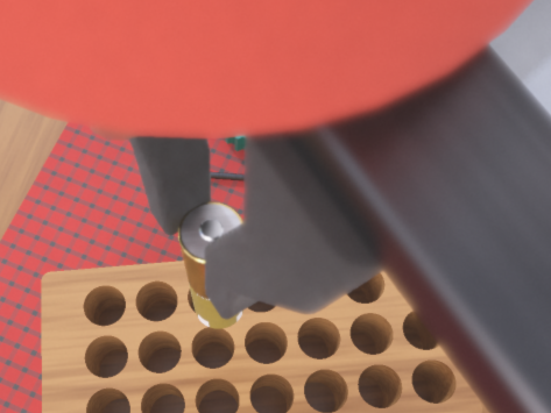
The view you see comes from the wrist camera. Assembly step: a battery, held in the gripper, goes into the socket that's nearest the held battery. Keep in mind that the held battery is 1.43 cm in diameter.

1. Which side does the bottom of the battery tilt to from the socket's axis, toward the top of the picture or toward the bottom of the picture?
down
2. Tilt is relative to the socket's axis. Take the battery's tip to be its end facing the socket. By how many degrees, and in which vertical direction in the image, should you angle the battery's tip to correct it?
2° up
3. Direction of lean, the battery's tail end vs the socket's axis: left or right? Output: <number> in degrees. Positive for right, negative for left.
-1
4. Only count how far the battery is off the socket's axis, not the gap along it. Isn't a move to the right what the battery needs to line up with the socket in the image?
No
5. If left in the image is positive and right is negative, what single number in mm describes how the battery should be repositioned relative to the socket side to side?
+3 mm
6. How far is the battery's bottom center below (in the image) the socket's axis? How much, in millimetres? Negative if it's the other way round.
-3
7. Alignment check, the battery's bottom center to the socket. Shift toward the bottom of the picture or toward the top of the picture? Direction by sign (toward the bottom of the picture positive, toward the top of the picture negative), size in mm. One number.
3
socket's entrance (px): x=213, y=347
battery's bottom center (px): x=219, y=305
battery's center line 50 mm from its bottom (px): x=211, y=231
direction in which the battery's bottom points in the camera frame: [0.03, 0.31, 0.95]
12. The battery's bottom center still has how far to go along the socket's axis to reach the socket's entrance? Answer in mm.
Can't tell exactly from nearly end-on: roughly 30 to 53 mm. A look from the side would settle it.
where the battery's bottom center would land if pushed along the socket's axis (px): x=220, y=340
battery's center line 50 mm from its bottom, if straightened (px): x=216, y=237
